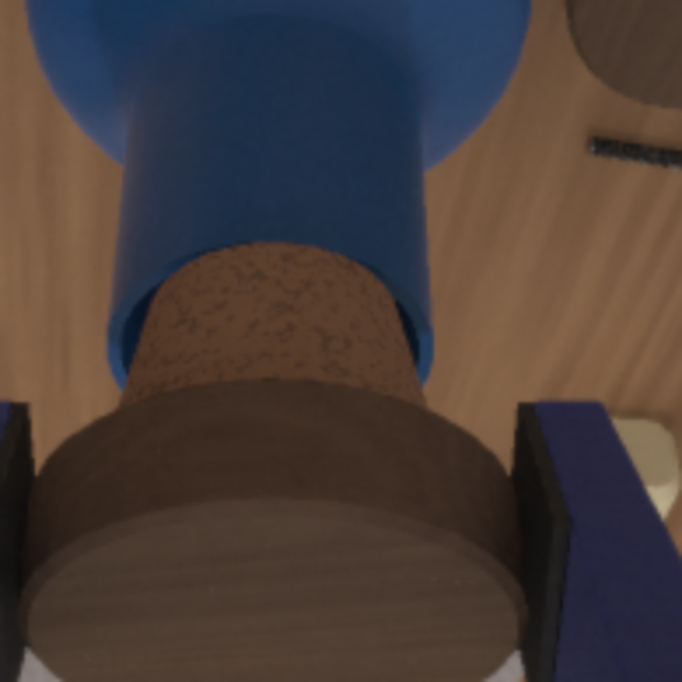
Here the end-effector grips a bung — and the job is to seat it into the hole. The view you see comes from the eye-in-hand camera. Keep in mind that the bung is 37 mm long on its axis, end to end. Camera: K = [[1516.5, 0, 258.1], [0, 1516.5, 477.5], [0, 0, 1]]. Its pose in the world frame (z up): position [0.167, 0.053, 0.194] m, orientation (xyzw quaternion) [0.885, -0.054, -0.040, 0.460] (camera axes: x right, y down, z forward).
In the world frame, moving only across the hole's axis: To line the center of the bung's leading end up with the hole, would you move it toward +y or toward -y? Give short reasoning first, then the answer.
Move to the right ≈ -0.3 mm, along [0.99, -0.14, 0.00]
Move further from the camera ≈ 12.0 mm, along [-0.14, -0.99, 0.00]
y: -0.3 × -0.14 + 12.0 × -0.99 = -11.8 mm
Final answer: -y

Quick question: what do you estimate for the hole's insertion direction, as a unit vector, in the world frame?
[0.00, 0.00, -1.00]

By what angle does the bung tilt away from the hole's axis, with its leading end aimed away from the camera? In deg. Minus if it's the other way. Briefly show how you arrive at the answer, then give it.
Leading end at x=273, y=325
30 mm back along its center line: x=272, y=572
If it were straight, that would be at x=268, y=565
The difference has a component of 7.5 px further from the camera
At about 5.49 px/mm, that's 7.5 / 5.49 = 1.4 mm
Its back end leans asin(1.4 / 30) = 3° that way, so its leading end points nearer to the camera
Final answer: -3

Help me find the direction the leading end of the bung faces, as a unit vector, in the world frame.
[-0.01, 0.05, -1.00]

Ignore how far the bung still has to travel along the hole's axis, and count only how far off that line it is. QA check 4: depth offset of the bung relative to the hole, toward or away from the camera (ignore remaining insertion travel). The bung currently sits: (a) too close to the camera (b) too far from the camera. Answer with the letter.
a

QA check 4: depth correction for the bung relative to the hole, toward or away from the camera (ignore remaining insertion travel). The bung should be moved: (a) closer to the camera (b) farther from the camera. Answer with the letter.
b

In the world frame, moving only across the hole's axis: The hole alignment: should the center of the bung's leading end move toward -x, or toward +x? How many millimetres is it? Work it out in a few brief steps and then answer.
Move to the right ≈ -0.3 mm, along [0.99, -0.14, 0.00]
Move further from the camera ≈ 12.0 mm, along [-0.14, -0.99, 0.00]
x: -0.3 × 0.99 + 12.0 × -0.14 = -2.0 mm
Final answer: 2.0 mm -x

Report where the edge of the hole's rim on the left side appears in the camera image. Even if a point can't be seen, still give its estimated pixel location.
x=120, y=353

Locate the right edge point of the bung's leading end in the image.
x=397, y=326

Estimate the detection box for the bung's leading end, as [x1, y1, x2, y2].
[149, 242, 397, 397]

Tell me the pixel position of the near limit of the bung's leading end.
x=275, y=242

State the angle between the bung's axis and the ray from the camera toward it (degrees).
52

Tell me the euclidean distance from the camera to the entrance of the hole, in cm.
17.5 cm

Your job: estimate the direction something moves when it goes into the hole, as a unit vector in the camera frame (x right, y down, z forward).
[0.02, -0.82, 0.57]

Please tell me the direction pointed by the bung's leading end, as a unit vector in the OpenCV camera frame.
[0.01, -0.84, 0.54]

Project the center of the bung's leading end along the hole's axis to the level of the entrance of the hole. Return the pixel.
x=273, y=286
